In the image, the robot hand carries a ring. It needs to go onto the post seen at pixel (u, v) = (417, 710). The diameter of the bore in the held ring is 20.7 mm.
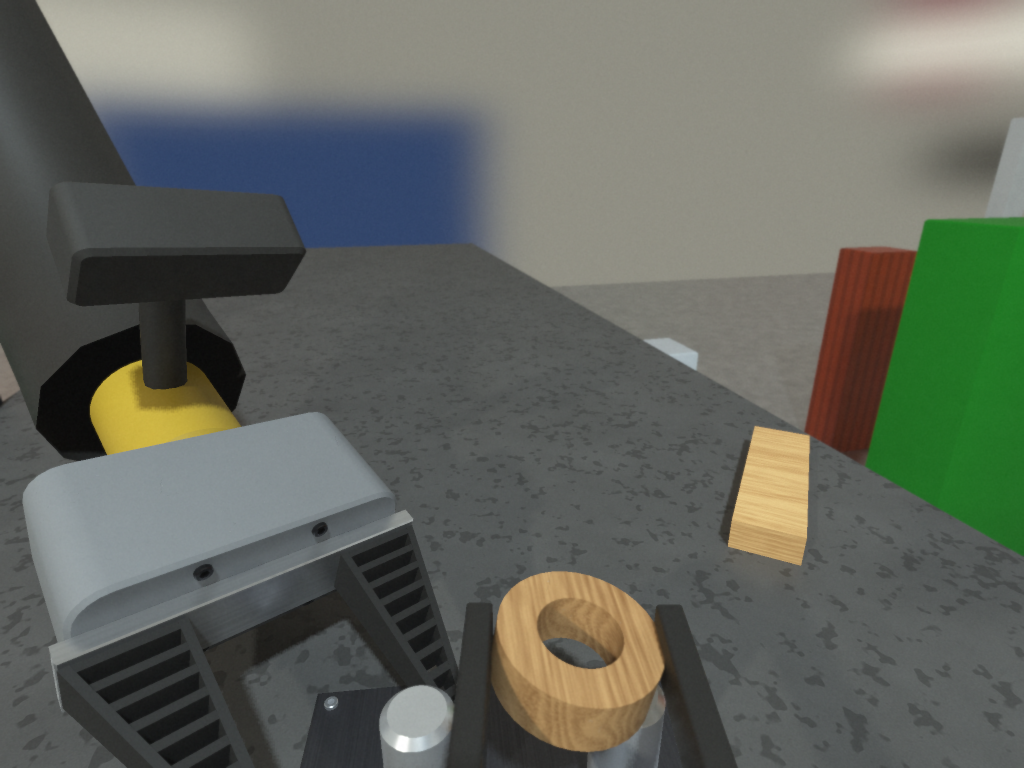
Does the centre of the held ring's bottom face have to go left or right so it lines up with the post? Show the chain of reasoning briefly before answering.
Lower end at [569, 672], post at [417, 710]
Gap along the axis ≈ 11.5 mm
Pushed straight on, it lands at [567, 707]
Its miss has a component of 150.5 px right
Scale that way ≈ 4.03 px/mm
Offset = 150.5 / 4.03 = 37.3 mm
So: Left
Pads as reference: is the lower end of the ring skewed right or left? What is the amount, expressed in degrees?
Left, 9 degrees
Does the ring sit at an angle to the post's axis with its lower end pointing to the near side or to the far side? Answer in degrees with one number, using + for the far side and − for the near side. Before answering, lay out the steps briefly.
Lower end at [569, 672]
10 mm back along its center line: [577, 642]
If it were straight, that would be at [570, 639]
The difference has a component of 1.9 px to the near side
At about 3.31 px/mm, that's 1.9 / 3.31 = 0.6 mm
Its top leans asin(0.6 / 10) = 3° that way, so its lower end points to the far side
So: 3
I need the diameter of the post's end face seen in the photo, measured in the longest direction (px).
62 px
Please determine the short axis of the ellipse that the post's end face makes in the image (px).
50 px
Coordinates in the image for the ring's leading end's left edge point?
[489, 666]
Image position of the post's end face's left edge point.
[387, 711]
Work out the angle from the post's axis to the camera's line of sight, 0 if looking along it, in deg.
41 degrees
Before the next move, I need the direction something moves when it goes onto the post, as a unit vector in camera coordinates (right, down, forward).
[0.00, 0.94, 0.35]
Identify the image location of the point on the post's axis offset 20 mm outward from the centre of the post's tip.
[412, 647]
